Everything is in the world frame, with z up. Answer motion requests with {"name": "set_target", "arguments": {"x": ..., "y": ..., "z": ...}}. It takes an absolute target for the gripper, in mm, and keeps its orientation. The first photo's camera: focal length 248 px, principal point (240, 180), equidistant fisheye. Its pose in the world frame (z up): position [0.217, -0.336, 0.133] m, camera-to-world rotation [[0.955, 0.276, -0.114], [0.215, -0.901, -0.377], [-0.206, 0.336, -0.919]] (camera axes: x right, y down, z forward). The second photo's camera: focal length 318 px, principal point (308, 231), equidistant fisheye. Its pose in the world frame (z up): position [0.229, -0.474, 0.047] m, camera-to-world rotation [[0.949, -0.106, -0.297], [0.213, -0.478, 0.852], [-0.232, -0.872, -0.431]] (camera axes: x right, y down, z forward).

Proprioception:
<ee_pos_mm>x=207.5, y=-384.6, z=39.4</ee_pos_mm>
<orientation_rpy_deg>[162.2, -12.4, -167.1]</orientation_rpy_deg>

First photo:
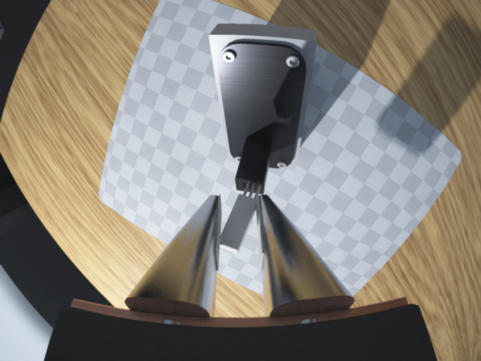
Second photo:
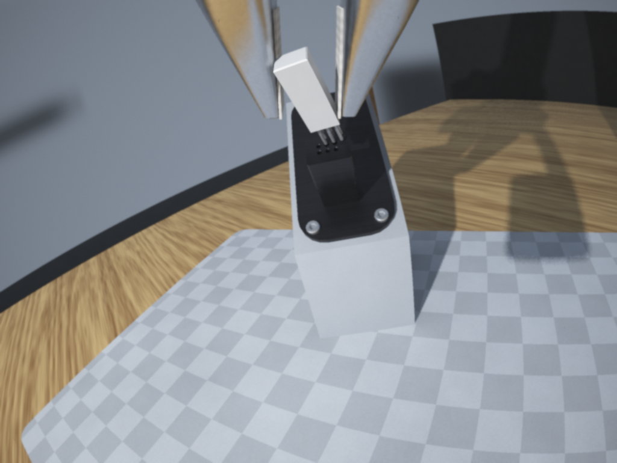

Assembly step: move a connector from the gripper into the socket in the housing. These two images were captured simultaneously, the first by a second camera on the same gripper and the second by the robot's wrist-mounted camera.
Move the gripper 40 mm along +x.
{"name": "set_target", "arguments": {"x": 247.5, "y": -384.6, "z": 39.4}}

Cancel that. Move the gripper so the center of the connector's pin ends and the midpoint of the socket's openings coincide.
{"name": "set_target", "arguments": {"x": 205.3, "y": -386.7, "z": 37.3}}
